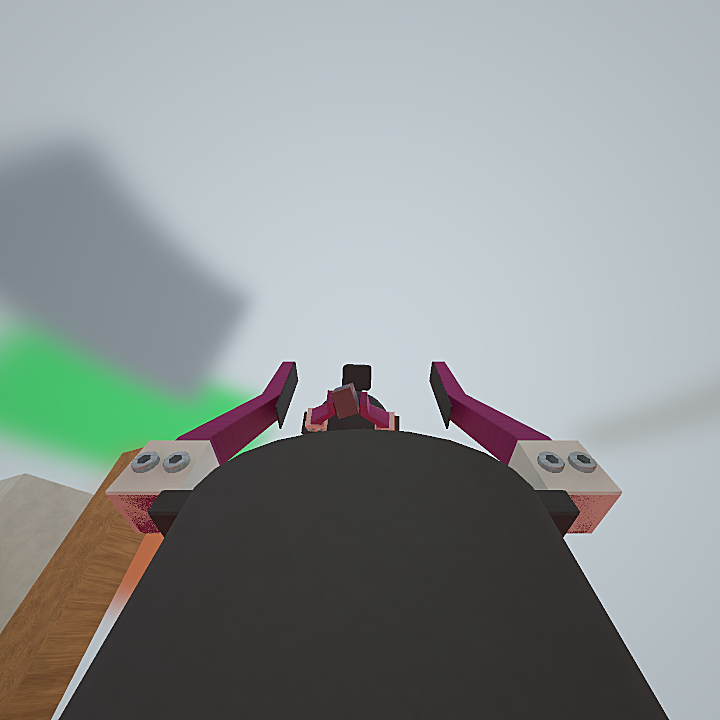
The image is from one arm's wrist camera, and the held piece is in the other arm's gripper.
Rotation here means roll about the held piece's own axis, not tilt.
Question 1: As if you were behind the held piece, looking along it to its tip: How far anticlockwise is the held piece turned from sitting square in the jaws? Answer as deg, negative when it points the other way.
-20
